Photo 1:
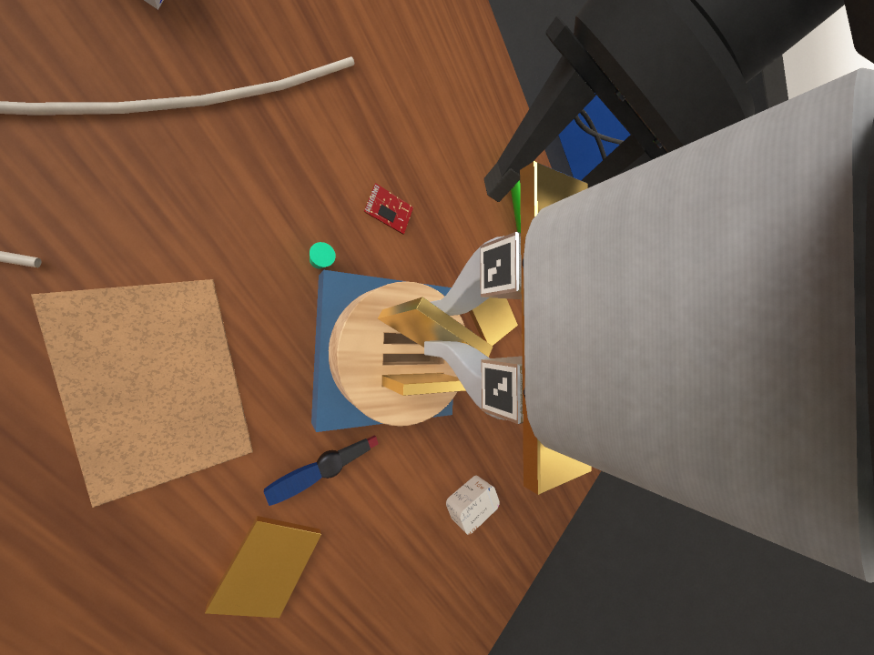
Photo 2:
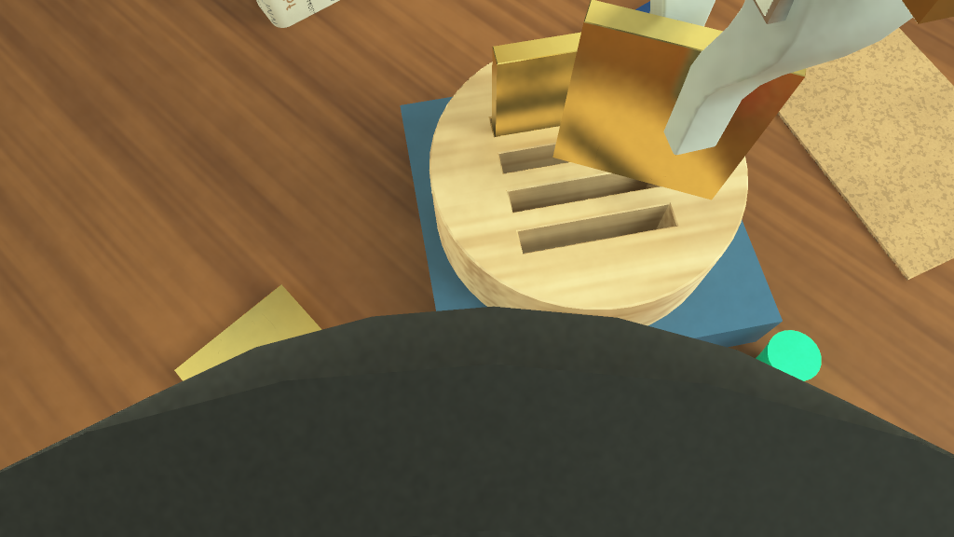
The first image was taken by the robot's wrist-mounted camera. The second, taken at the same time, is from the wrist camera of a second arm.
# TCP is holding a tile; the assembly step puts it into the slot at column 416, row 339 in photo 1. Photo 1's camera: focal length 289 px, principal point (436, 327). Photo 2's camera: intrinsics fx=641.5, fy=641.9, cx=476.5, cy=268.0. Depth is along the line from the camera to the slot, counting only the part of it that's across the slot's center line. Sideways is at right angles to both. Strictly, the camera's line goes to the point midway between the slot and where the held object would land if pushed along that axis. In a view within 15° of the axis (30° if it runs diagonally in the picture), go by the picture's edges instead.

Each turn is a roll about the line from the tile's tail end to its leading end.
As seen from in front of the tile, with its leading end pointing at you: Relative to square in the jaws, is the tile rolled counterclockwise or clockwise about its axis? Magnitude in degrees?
Counterclockwise, 31°
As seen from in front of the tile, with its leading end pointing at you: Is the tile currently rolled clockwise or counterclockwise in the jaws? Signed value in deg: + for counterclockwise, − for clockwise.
+31
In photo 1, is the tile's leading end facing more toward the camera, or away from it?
Away
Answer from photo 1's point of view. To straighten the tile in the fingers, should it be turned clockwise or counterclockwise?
Counterclockwise
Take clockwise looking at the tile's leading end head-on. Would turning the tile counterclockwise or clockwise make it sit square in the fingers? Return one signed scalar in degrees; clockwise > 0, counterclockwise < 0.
+31
